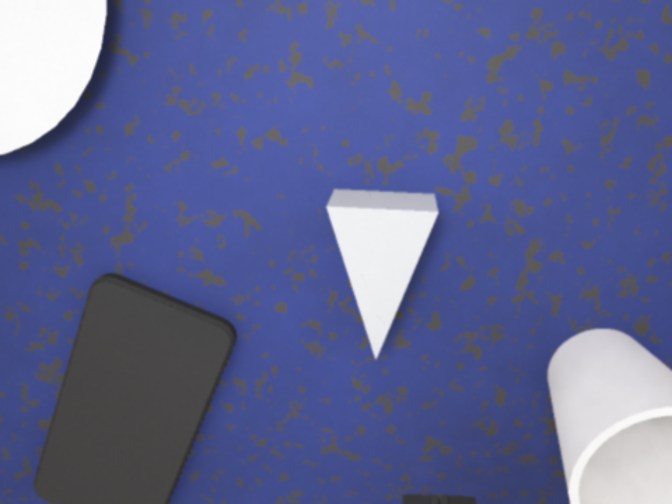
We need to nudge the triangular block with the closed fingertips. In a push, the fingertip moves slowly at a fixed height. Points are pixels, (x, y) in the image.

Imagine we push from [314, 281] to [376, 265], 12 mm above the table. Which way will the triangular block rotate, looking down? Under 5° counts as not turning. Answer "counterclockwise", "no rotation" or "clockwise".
counterclockwise

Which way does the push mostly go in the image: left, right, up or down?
right
